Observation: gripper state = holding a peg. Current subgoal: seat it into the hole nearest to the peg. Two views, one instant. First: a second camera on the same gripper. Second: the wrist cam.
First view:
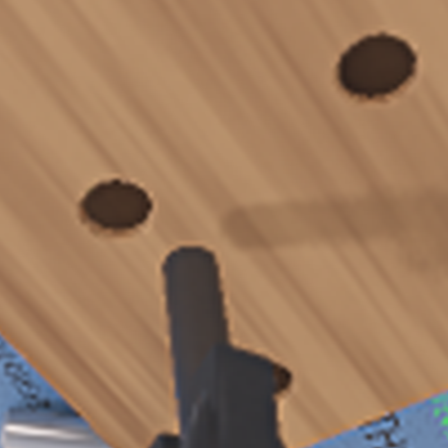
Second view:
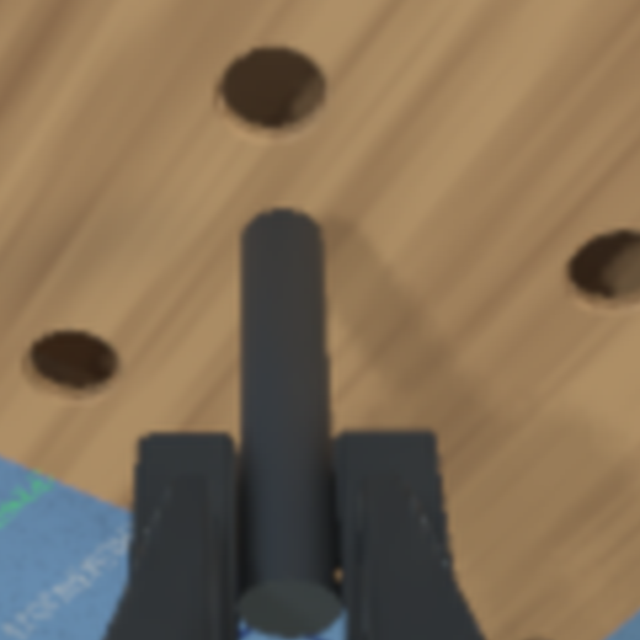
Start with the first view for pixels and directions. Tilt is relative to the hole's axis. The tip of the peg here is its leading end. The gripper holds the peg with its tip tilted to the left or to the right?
The tip is tilted to the left.

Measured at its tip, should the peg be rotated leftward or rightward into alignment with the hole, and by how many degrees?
Rightward, 5°

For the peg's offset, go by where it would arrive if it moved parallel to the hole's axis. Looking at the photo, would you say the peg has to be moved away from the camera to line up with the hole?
No

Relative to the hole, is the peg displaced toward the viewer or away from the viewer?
Away from the viewer

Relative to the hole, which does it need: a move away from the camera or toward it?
toward

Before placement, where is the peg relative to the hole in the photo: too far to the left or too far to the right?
It's too far to the right.

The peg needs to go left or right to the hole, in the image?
Left
